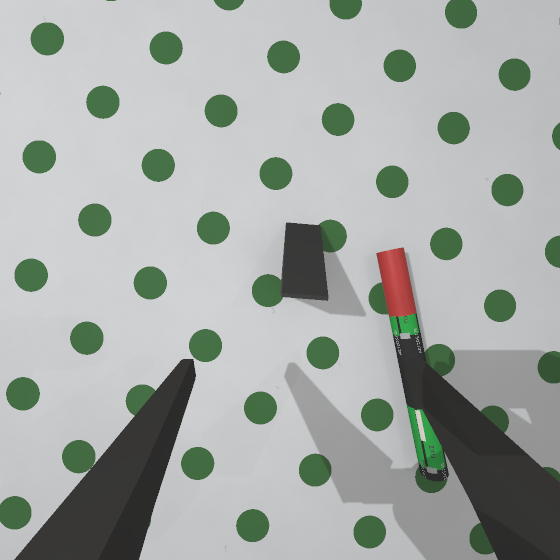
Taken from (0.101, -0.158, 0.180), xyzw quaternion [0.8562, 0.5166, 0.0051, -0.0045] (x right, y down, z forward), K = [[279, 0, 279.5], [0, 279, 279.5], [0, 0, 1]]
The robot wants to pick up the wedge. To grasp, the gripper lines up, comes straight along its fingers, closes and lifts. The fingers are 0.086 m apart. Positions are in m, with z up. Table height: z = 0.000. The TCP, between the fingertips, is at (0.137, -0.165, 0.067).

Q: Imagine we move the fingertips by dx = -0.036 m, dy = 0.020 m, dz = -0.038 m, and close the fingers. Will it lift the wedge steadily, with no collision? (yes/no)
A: yes
